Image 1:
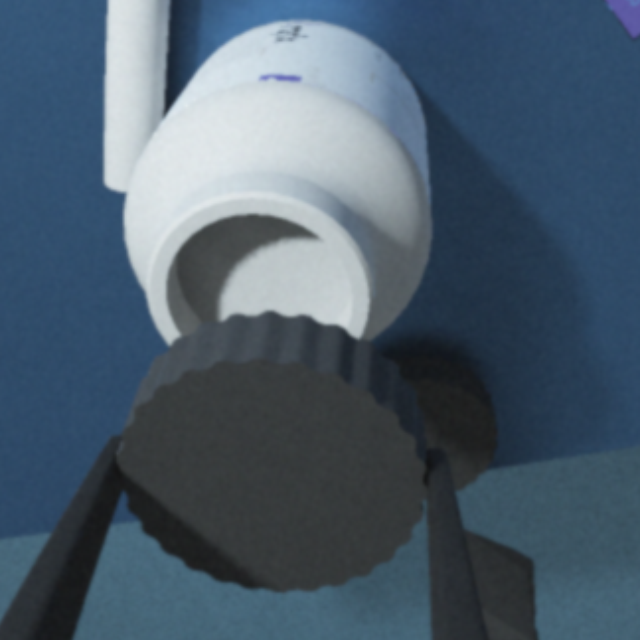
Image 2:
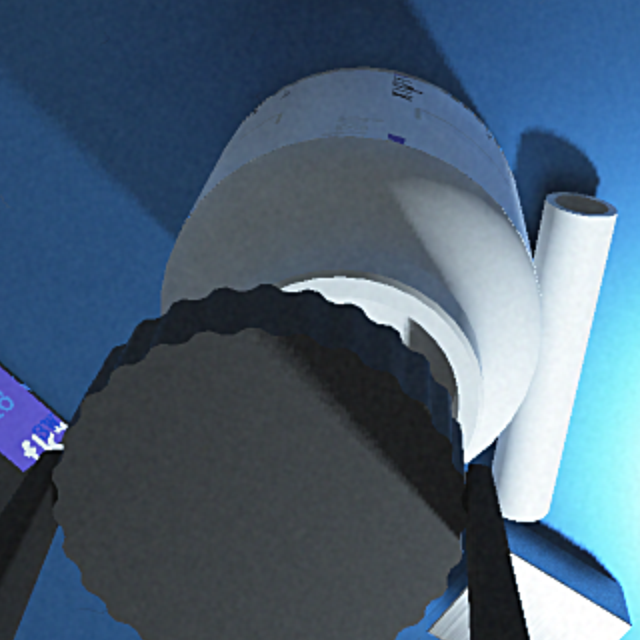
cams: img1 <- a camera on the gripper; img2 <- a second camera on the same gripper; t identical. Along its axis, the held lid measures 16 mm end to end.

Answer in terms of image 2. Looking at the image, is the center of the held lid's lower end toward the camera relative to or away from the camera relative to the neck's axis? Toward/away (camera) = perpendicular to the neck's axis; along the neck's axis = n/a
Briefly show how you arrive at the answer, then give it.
Image 2: leading end at [274, 462], neck at [343, 404]
Image 1: leading end at [278, 437], neck at [257, 299]
Let g be the gap along the axis, d the offset away from image 2's camera, and s the offset to the right in image 2
s ≈ -10.2 mm
In image 2 it looks 10.7 mm out along the axis: 0.47 g + 0.88 d + 0.04 s = 10.7
In image 1 it looks 26.5 mm out along the axis: 0.52 g - 0.85 d + 0.09 s = 26.5
Solving: g = 39.2 mm, d = -8.3 mm
Answer: Toward
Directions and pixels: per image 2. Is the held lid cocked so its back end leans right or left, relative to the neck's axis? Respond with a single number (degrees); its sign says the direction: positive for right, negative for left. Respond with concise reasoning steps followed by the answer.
Leading end at [274, 462]
10 mm back along its center line: [266, 495]
If it were straight, that would be at [266, 495]
The difference has a component of 0.1 px right
At about 6.61 px/mm, that's 0.1 / 6.61 = 0.0 mm
Its back end leans asin(0.0 / 10) = 0° that way
Answer: 0
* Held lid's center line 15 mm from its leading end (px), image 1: [270, 485]
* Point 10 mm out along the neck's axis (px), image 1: [252, 321]
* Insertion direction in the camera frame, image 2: [-0.03, -0.47, 0.88]
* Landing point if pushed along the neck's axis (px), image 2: [297, 357]
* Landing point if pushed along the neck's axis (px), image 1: [295, 334]
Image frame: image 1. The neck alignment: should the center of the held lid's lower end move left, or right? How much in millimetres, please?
Left, 10.6 mm
